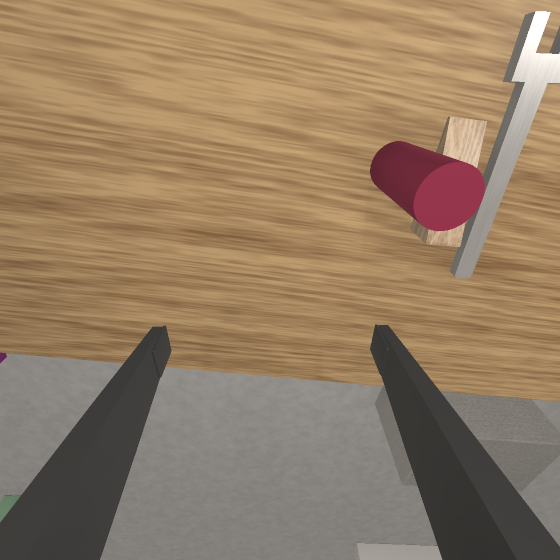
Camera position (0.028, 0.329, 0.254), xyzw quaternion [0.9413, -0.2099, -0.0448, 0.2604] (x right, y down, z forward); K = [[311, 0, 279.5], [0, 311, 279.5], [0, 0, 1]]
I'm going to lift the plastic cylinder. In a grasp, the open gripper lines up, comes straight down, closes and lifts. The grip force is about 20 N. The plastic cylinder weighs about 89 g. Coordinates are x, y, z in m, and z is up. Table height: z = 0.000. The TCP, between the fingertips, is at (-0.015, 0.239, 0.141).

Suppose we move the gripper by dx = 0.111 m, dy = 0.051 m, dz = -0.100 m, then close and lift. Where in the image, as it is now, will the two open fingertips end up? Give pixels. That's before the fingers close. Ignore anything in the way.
(320, 107) and (478, 109)

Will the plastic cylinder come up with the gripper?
No.
